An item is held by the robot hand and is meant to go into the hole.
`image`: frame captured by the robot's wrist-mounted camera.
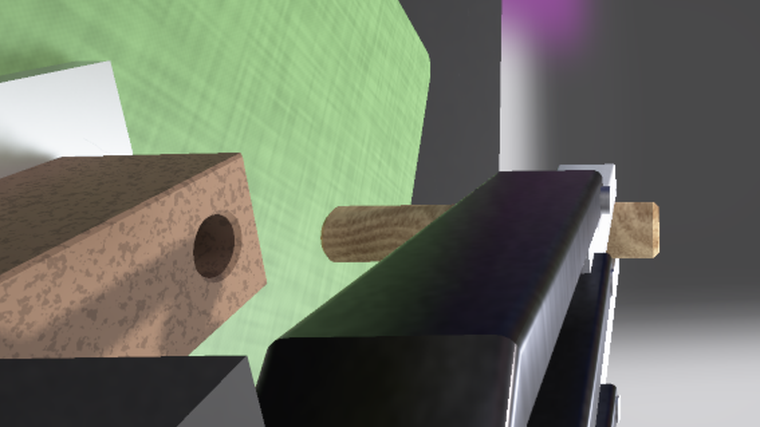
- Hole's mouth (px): [219, 245]
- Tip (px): [333, 234]
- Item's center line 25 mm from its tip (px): [437, 232]
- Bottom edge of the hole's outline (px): [215, 277]
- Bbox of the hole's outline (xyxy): [196, 214, 239, 277]
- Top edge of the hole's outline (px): [222, 214]
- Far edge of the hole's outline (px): [238, 244]
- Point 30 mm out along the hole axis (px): [348, 241]
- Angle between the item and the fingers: 90.0°
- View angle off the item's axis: 61.9°
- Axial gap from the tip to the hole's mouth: 26.7 mm
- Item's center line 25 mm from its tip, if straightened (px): [439, 230]
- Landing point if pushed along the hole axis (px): [217, 237]
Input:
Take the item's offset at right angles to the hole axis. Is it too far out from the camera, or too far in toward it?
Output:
Too far in toward the camera, 1.0 mm.
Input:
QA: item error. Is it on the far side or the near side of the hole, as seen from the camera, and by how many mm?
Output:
Near side, 1.0 mm
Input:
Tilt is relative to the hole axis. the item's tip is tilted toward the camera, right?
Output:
no
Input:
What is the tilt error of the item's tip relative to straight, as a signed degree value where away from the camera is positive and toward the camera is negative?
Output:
+2.9°
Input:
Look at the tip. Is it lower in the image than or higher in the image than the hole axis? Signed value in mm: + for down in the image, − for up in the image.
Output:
-1.9
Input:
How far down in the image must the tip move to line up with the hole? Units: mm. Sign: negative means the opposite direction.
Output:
1.9
